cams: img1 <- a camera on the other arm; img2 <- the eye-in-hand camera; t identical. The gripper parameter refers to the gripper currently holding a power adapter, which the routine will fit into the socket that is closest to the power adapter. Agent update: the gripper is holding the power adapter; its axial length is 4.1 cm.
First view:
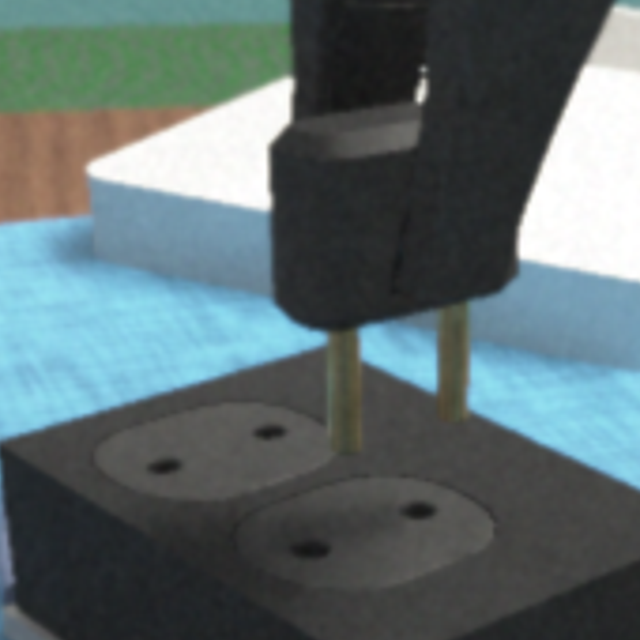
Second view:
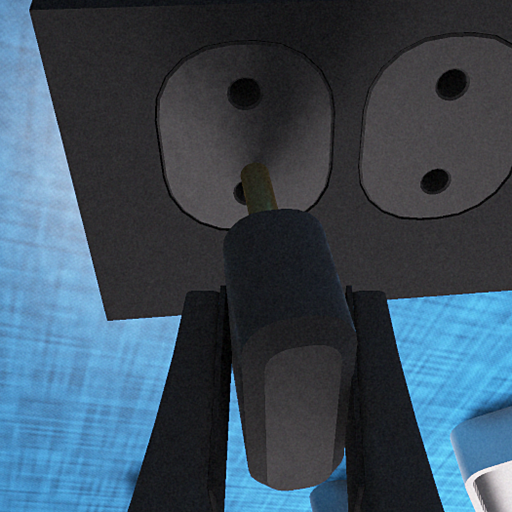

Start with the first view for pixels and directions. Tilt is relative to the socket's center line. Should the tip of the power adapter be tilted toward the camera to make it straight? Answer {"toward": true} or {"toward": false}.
{"toward": false}
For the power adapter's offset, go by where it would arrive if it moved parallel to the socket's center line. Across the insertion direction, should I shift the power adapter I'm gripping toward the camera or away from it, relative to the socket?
I should shift it toward the camera.
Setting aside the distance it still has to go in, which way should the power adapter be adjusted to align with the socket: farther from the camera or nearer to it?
Nearer
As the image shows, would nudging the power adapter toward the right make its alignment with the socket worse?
Yes
